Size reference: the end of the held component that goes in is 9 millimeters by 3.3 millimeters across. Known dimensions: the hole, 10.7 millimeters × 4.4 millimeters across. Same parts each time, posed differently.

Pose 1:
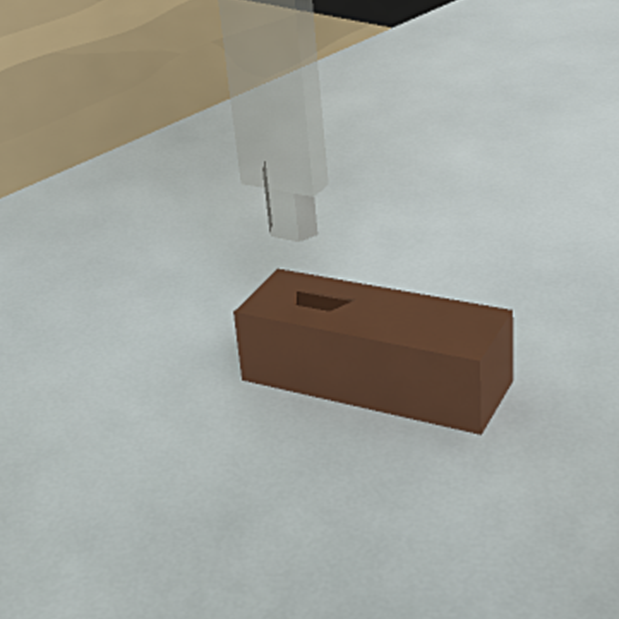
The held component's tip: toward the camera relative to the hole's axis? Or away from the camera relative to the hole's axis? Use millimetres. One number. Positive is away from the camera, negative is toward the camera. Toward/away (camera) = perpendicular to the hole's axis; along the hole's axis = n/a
3.4

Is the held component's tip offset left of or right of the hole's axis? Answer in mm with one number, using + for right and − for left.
-3.8

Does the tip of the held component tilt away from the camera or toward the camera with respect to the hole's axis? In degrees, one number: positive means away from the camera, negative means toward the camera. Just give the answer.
0

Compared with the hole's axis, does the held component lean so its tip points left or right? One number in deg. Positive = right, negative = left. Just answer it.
1

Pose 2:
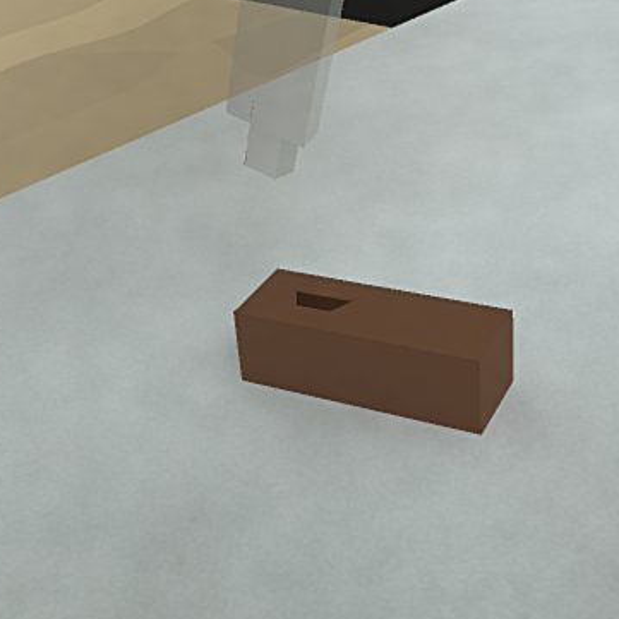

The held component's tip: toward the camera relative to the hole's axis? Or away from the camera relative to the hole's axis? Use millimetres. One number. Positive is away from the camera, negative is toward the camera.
3.6

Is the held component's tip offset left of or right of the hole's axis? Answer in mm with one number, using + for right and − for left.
-6.8

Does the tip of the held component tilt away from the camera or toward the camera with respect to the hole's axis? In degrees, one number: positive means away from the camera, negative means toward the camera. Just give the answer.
17

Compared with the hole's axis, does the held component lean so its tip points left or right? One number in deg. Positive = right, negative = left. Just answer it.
-12

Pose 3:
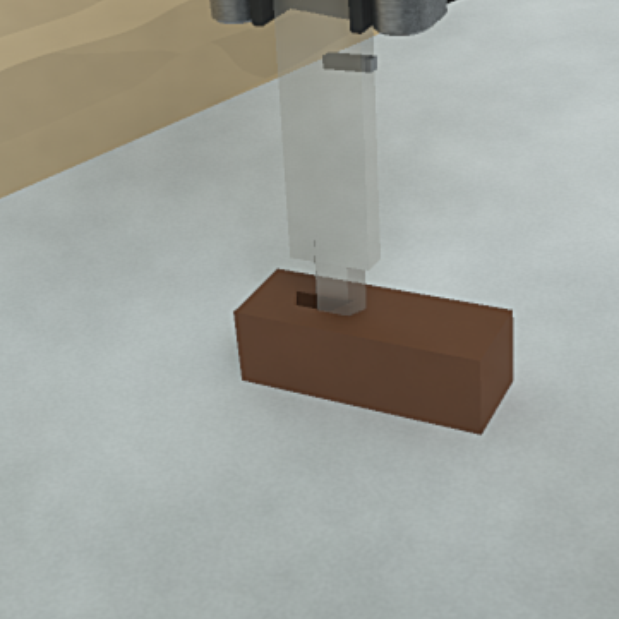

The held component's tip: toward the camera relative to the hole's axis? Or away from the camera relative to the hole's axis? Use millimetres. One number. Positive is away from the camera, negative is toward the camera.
-3.6

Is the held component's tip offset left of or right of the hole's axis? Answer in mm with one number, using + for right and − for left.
3.1

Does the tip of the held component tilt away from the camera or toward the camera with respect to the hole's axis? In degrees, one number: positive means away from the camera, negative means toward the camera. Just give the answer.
-3

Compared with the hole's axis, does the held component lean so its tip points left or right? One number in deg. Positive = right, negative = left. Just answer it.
-2

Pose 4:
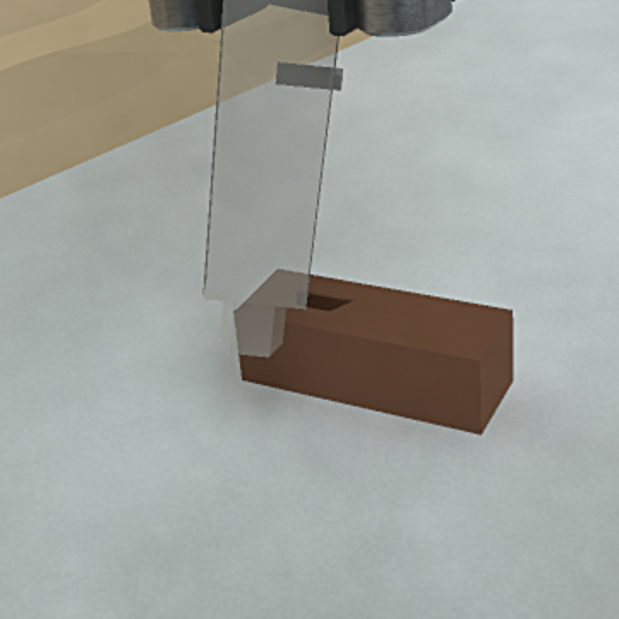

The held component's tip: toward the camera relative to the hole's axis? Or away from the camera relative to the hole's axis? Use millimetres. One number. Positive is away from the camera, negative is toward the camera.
-30.6

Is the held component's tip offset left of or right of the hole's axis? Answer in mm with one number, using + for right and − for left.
-11.2

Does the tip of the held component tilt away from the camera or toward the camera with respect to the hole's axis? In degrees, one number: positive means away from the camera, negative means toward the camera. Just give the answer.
5

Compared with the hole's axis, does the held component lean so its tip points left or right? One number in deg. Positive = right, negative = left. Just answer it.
-10

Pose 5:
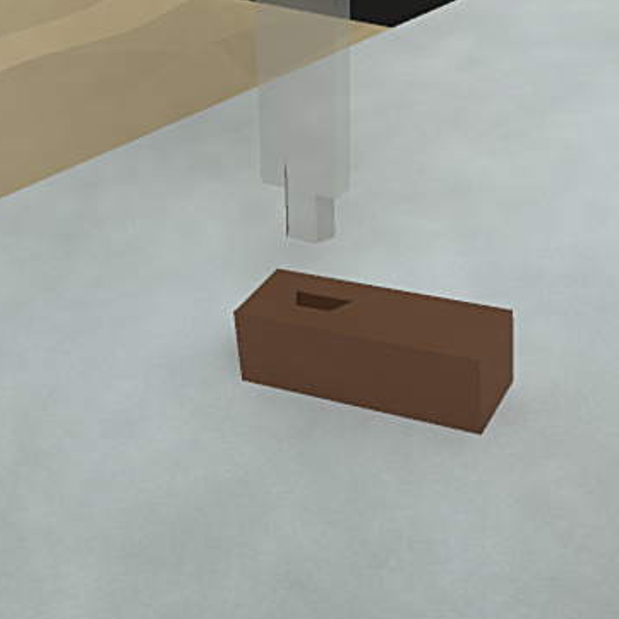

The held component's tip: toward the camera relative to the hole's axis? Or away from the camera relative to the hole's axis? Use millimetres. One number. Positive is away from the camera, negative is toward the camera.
3.6

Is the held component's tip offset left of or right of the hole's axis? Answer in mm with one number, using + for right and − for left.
-1.1

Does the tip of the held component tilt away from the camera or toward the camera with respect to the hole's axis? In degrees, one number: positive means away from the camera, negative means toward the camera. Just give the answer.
0

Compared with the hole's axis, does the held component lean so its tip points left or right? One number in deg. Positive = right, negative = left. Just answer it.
-4

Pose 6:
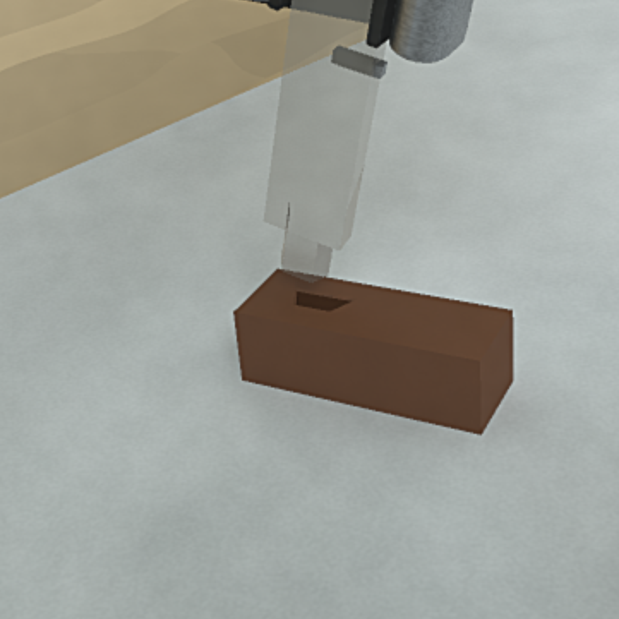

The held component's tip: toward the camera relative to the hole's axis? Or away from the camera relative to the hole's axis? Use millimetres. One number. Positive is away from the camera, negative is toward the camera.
5.2

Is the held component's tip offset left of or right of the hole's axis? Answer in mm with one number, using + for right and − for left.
-2.6

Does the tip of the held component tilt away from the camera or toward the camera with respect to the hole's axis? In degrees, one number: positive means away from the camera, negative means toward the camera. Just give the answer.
11

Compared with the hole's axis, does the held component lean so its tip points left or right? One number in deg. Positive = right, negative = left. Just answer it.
-11

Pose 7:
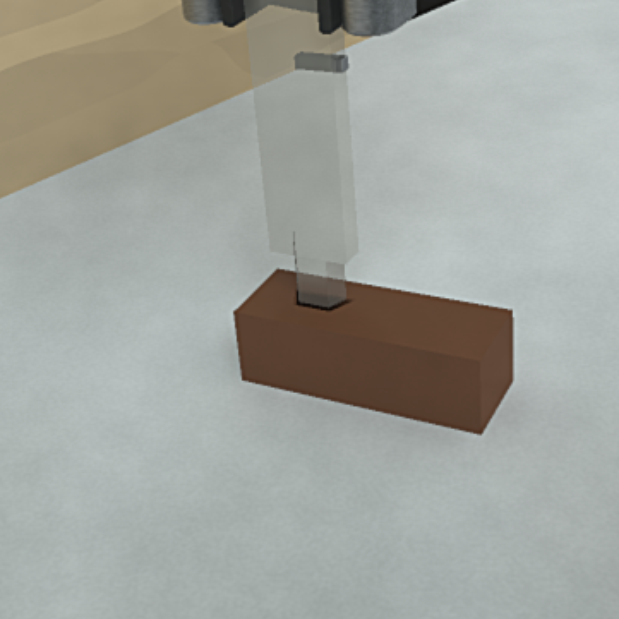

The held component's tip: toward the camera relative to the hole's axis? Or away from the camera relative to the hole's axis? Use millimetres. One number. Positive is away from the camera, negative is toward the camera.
0.0

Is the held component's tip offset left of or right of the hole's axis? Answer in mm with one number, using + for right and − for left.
0.0

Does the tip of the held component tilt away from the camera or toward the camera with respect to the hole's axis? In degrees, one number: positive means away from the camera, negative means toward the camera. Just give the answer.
0

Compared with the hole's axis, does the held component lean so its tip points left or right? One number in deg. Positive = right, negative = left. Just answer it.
0

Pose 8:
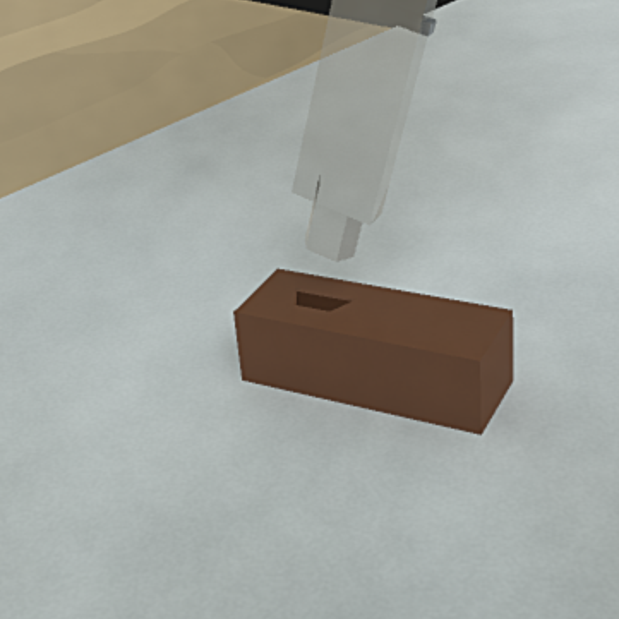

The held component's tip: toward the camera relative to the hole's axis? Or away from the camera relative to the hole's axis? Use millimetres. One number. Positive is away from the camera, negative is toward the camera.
-1.0

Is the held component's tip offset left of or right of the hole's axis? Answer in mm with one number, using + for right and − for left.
1.8

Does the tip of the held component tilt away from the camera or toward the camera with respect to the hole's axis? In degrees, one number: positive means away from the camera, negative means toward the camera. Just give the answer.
5

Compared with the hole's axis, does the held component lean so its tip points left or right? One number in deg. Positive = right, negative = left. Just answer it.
-15
